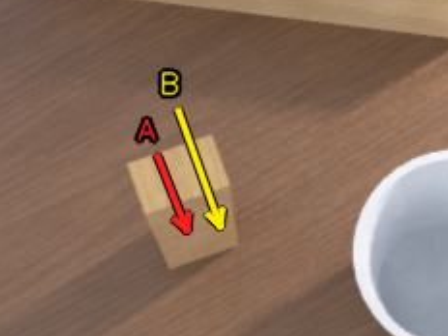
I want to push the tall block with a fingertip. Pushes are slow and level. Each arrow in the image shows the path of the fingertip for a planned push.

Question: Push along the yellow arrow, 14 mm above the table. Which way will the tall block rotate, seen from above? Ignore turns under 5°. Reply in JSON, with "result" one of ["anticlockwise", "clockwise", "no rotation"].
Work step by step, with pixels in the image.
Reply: The push goes from (178, 110) to (220, 226).
In the image, it goes mostly down.
The center of mass is at (188, 208). Projected to the push's height, it's at (194, 229).
The push's line passes right of the center of mass.
Pushing down, right of the center of mass, turns it clockwise.
Answer: {"result": "clockwise"}
